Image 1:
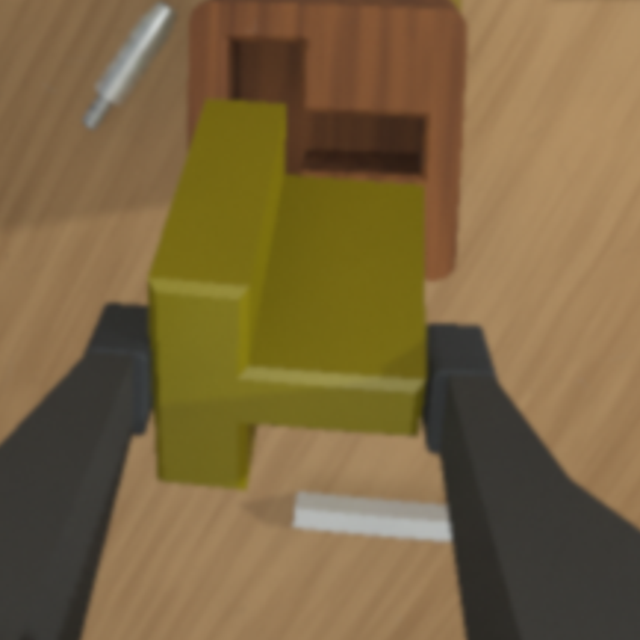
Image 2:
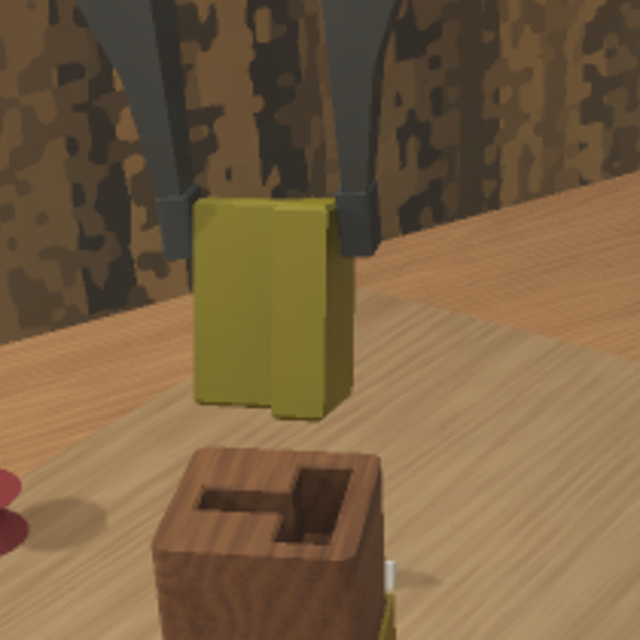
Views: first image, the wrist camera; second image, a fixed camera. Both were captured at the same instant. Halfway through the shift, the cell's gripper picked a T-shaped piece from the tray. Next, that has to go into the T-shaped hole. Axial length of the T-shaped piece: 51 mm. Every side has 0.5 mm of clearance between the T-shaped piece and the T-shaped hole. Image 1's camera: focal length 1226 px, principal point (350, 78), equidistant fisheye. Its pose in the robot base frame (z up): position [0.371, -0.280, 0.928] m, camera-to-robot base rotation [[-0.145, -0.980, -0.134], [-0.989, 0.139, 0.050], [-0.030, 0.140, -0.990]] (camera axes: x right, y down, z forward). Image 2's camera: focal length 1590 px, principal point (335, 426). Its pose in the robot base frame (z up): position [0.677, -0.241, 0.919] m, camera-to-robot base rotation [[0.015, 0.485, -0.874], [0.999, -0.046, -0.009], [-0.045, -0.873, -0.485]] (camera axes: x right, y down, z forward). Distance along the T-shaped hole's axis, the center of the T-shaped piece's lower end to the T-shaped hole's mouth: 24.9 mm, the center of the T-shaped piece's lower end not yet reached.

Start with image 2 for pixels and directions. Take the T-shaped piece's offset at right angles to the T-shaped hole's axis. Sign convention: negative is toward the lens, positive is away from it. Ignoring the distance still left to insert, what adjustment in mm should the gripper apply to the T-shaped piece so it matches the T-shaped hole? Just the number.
-4.4
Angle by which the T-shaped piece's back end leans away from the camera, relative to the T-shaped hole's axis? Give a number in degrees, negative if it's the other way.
18
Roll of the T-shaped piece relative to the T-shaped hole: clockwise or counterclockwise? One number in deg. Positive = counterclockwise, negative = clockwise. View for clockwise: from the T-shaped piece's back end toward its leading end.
-2
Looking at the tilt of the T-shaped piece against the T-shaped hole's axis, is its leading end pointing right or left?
Left
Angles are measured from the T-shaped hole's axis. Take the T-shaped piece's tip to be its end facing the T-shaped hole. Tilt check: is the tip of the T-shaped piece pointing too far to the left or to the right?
left
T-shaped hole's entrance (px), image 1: (324, 143)
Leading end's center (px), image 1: (314, 199)
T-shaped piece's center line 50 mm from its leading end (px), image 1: (286, 398)
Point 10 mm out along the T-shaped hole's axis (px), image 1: (321, 154)
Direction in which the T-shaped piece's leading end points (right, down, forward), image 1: [0.05, -0.44, 0.90]
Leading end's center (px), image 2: (268, 406)
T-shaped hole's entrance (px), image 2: (270, 499)
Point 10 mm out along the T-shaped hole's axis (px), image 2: (267, 466)
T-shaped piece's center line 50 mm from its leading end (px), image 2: (270, 205)
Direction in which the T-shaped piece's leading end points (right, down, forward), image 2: [-0.02, 0.98, 0.20]
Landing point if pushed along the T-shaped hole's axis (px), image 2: (274, 490)
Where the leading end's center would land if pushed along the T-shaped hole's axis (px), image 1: (322, 167)
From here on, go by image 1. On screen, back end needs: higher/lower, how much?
Higher, 18°
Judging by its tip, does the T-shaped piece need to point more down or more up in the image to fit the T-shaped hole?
down
